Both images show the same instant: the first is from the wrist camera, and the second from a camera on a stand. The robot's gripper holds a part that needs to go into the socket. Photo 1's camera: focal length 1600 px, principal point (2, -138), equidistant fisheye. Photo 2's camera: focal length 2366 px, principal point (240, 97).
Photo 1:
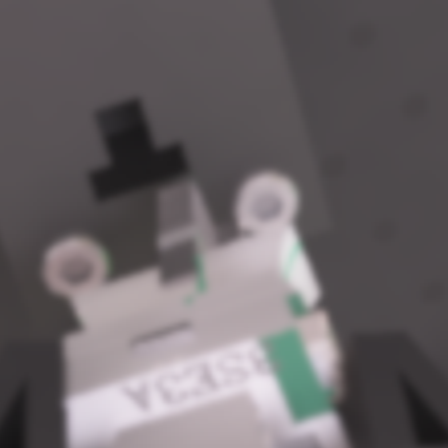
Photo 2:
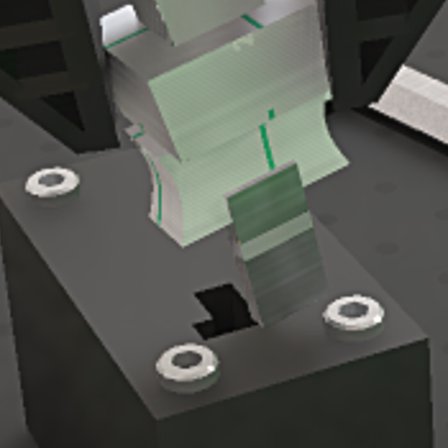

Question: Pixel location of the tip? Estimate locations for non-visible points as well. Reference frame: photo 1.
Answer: (190, 218)
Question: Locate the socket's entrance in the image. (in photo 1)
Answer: (130, 146)
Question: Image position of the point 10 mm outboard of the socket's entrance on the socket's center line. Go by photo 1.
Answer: (147, 197)
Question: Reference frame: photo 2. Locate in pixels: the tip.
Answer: (278, 296)
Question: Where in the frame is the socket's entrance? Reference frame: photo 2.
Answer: (228, 307)
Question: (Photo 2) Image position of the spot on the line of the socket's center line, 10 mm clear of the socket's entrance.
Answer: (220, 223)
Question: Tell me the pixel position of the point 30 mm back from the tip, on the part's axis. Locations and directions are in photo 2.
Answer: (208, 37)
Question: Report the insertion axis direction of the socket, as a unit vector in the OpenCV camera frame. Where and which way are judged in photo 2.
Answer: [0.08, 0.89, 0.46]
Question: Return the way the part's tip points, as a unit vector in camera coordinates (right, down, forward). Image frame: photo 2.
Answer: [0.22, 0.84, 0.49]
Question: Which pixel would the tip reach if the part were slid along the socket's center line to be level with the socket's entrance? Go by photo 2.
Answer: (281, 331)
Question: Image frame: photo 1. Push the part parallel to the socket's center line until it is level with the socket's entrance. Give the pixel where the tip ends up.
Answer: (182, 197)
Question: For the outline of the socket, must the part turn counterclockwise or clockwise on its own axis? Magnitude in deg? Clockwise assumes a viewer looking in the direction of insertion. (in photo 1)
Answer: Clockwise, 5.5 deg
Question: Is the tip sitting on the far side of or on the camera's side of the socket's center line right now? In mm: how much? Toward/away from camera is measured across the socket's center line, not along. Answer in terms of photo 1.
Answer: Far side, 7 mm
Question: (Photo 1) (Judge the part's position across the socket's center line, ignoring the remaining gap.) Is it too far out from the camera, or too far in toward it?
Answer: Too far out from the camera, 7 mm.
